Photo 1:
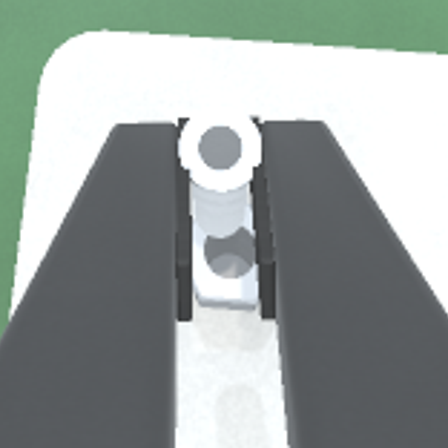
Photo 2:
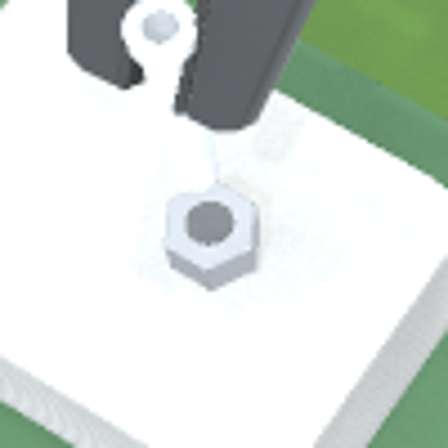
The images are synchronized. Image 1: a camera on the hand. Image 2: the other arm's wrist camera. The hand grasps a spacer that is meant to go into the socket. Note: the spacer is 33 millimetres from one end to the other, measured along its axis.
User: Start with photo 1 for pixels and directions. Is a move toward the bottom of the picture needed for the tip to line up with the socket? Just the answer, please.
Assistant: Yes
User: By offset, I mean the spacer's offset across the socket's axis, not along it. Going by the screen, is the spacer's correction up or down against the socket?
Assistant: The correction is down on the screen.
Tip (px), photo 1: (219, 210)
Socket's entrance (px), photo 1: (230, 250)
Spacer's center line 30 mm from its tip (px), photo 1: (220, 154)
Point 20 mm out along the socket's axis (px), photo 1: (231, 222)
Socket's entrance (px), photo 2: (209, 223)
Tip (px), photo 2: (196, 170)
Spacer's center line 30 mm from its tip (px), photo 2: (163, 41)
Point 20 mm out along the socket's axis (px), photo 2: (191, 151)
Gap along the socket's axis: 18.6 mm
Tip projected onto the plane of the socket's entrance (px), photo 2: (212, 236)
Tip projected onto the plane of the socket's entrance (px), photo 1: (219, 238)
